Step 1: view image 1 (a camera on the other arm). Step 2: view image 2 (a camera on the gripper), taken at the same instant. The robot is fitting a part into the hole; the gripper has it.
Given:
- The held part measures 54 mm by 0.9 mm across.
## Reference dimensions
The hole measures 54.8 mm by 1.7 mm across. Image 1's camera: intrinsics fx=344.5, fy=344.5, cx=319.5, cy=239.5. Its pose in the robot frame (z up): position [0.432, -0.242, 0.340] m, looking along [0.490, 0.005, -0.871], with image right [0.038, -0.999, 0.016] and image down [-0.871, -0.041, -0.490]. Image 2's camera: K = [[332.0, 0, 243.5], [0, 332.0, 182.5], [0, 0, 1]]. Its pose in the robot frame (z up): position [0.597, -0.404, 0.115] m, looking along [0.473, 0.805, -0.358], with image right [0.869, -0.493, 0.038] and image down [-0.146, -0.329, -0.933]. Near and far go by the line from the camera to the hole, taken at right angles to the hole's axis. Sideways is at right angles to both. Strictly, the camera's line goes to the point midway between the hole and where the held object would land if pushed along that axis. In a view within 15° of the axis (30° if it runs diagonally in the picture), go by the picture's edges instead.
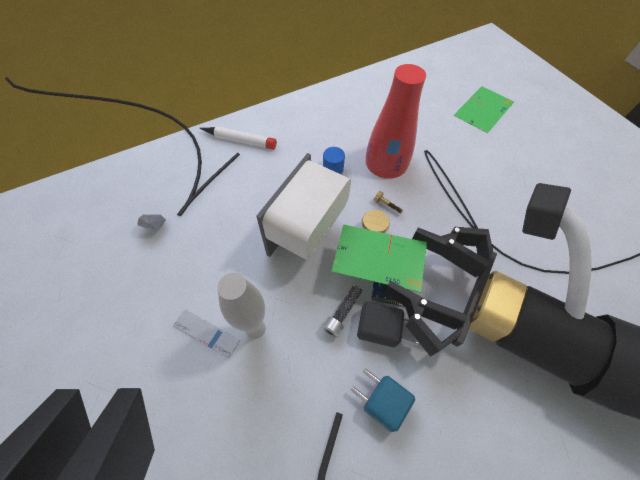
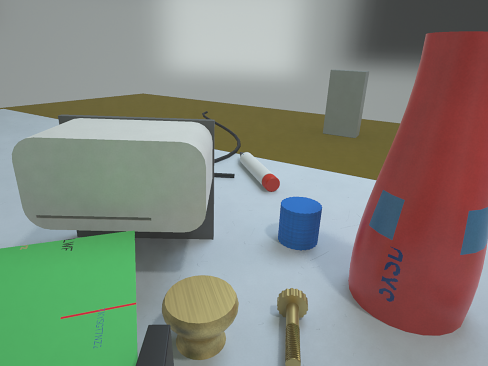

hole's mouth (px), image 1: (323, 235)
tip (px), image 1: (337, 247)
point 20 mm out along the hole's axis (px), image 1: (341, 244)
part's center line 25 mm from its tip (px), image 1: (362, 252)
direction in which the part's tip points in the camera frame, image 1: [-0.97, -0.22, 0.11]
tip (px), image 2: (69, 239)
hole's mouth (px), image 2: (94, 218)
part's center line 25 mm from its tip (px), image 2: (58, 273)
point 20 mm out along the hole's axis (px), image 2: (75, 239)
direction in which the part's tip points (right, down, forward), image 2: [-0.30, -0.35, 0.89]
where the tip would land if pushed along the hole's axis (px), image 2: (86, 220)
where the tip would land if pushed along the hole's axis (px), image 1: (321, 239)

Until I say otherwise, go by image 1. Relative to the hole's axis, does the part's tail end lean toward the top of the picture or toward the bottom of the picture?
up

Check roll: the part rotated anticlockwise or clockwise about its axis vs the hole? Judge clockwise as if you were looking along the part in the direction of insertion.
anticlockwise

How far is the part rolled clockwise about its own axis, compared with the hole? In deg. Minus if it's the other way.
-2

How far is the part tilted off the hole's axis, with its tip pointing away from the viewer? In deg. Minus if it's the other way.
-7

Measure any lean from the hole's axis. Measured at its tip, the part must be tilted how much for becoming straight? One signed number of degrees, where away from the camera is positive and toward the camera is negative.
+7°

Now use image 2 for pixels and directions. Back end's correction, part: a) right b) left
b

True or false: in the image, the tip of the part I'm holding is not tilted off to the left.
False
